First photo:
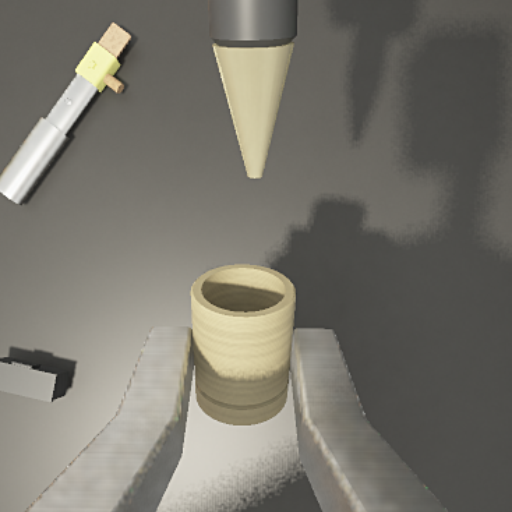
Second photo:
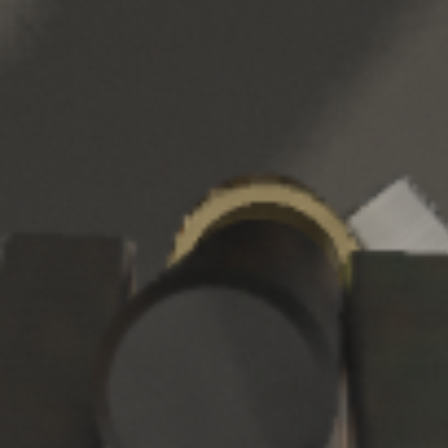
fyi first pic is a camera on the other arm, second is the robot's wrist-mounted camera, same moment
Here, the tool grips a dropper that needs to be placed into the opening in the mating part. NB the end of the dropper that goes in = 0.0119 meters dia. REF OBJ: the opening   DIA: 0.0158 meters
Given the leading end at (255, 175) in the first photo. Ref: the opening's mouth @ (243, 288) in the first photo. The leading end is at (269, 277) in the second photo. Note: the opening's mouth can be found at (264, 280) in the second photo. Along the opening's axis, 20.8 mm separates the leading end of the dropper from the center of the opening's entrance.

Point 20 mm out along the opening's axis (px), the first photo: (245, 184)
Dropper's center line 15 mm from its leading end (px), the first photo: (253, 76)
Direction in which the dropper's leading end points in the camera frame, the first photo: [0.02, 0.83, 0.56]
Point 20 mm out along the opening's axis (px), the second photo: (267, 303)
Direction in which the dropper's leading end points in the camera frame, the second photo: [0.06, -0.06, 1.00]
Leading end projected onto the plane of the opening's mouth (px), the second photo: (267, 257)
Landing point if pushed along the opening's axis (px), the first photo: (252, 284)
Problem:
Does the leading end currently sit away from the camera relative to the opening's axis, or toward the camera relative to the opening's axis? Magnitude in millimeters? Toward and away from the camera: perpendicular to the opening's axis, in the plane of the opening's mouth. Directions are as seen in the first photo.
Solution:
Away, 1.7 mm
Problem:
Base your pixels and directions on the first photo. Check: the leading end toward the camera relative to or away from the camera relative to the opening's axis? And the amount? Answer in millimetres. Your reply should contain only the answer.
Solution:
Away, 1.7 mm
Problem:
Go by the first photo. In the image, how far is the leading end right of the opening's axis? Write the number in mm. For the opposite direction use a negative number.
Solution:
1.6
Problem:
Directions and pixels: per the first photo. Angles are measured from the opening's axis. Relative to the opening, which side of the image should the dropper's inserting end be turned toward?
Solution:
Left
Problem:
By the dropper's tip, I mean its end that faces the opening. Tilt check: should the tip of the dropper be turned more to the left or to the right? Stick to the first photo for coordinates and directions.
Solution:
left
